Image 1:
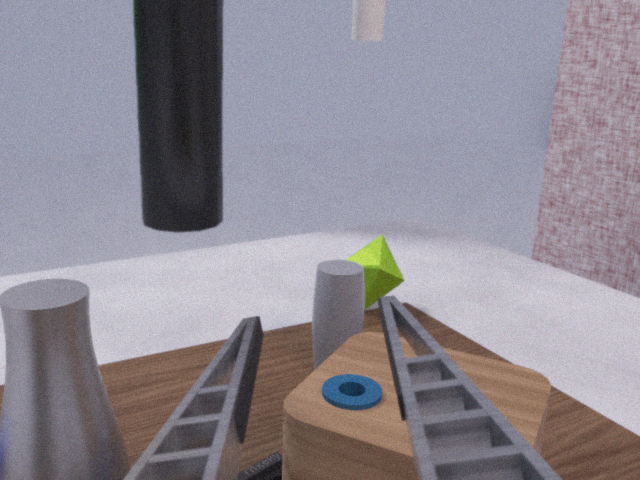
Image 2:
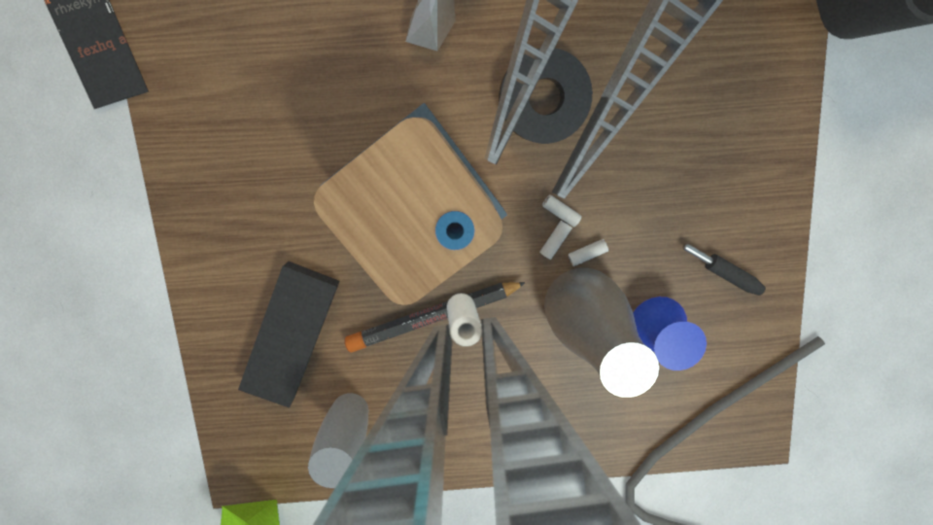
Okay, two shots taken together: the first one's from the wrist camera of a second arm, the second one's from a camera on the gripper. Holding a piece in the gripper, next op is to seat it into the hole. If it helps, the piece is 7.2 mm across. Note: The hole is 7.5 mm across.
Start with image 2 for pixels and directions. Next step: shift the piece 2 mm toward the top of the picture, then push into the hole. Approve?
No. Tilt the piece's rear end 2° left and 4° toward the bottom of the picture, pivoting on its tip. Then make that move, and guide it straight in.

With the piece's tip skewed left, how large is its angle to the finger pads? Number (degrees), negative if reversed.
5
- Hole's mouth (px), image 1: (352, 388)
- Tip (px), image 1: (367, 39)
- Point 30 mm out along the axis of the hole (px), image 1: (358, 285)
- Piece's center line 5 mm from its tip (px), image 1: (368, 16)
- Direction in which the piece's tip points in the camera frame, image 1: [-0.03, 0.93, 0.36]
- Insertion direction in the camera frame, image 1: [-0.04, 0.96, 0.29]
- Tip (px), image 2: (460, 307)
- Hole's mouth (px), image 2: (455, 230)
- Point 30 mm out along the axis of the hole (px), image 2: (456, 247)
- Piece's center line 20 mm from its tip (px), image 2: (466, 330)
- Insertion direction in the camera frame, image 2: [-0.03, -0.25, 0.97]
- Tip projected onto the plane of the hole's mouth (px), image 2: (455, 235)
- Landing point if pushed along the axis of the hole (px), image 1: (347, 385)
